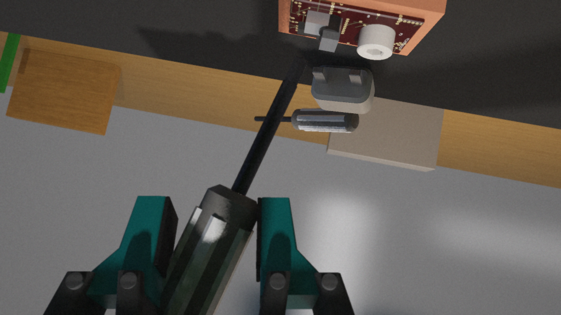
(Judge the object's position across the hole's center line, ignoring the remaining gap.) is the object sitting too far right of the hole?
no
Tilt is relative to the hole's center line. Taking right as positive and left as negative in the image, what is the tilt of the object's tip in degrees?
14°
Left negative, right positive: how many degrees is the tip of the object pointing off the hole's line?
14°
